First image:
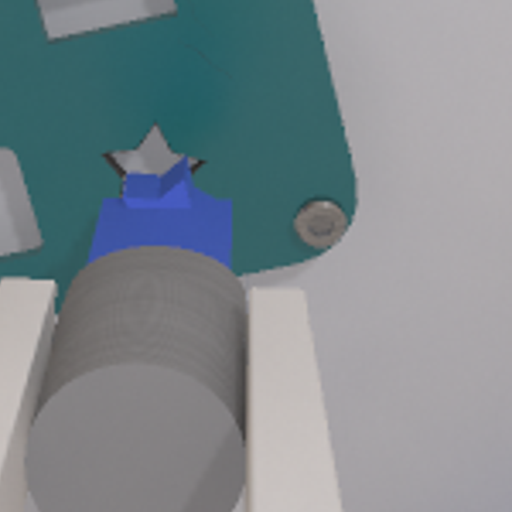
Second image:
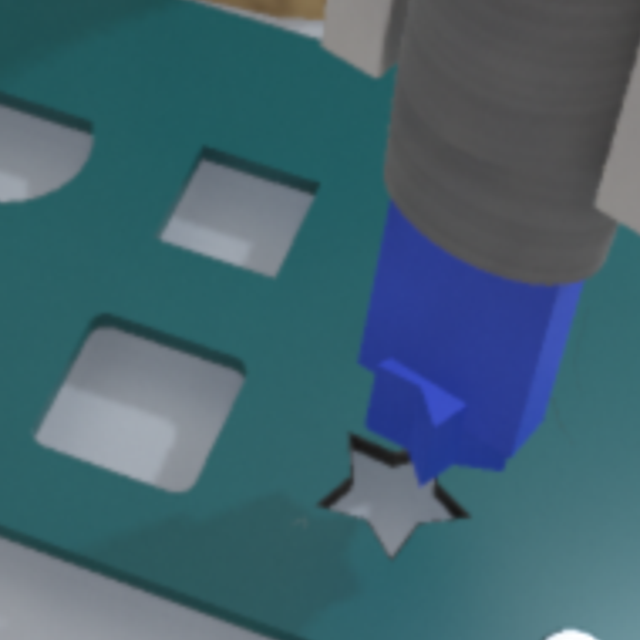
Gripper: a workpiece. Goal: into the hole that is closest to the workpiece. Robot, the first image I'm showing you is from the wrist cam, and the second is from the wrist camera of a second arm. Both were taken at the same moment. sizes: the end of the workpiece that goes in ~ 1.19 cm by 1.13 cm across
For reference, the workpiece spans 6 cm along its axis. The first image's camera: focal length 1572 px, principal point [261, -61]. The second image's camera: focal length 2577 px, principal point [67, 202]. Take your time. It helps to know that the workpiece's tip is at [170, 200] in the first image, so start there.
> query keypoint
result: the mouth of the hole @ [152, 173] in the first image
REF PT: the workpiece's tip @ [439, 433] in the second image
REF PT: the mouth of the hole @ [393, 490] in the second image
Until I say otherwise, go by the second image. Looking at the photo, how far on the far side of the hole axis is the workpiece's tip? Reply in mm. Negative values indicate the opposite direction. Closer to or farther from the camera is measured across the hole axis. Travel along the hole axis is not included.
-0.2

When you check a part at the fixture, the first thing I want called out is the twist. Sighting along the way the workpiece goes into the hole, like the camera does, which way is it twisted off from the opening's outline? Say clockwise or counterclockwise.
clockwise

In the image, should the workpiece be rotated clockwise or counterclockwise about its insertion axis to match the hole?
counterclockwise

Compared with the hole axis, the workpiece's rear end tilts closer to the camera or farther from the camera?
farther

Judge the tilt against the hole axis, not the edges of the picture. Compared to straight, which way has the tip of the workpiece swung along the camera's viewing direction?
Toward the camera

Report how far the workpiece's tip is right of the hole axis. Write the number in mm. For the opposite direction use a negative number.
+3.1

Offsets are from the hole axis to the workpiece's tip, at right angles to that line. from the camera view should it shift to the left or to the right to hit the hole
to the left
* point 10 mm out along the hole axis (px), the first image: [146, 209]
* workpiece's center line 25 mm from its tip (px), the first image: [158, 288]
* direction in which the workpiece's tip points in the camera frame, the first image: [-0.01, -0.20, 0.98]
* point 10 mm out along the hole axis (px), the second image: [402, 426]
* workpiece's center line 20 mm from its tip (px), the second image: [477, 278]
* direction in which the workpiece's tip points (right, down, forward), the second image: [-0.04, 0.67, 0.75]
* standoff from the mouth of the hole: 10.0 mm
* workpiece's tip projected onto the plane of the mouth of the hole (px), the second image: [429, 497]
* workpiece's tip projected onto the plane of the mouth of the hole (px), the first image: [175, 165]
